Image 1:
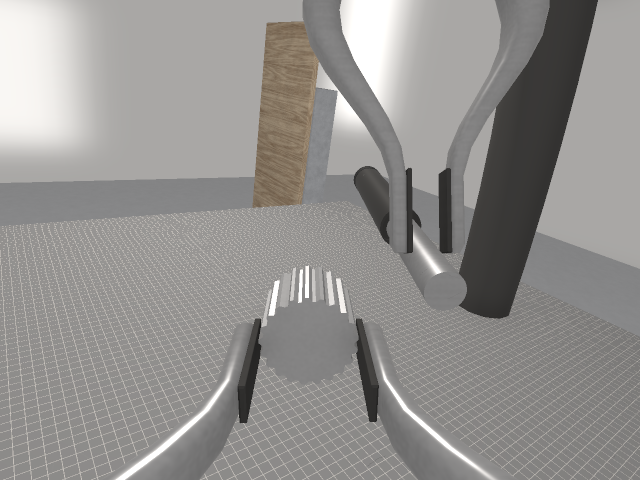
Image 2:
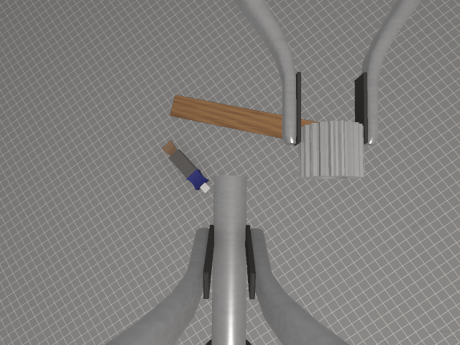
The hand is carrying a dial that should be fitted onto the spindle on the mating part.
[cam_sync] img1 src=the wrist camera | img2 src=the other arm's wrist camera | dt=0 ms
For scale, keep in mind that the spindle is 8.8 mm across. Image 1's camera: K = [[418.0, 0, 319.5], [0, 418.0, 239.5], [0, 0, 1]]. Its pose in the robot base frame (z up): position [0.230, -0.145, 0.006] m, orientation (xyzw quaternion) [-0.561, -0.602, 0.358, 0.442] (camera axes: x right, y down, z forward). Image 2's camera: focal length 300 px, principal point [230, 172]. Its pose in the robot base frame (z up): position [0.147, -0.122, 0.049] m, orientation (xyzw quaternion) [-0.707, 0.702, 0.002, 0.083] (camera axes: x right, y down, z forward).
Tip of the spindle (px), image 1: [445, 291]
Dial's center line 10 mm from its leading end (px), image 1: [308, 331]
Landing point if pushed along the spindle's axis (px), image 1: [308, 304]
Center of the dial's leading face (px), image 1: [308, 304]
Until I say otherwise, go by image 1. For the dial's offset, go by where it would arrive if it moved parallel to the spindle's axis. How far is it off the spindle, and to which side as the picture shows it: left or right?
27 mm to the left
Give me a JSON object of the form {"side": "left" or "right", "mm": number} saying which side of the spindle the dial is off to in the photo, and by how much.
{"side": "left", "mm": 27}
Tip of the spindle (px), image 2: [230, 176]
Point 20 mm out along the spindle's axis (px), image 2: [230, 103]
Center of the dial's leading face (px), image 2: [330, 177]
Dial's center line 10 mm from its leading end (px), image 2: [329, 141]
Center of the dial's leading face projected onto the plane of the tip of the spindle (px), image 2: [330, 178]
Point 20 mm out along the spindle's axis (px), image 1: [484, 347]
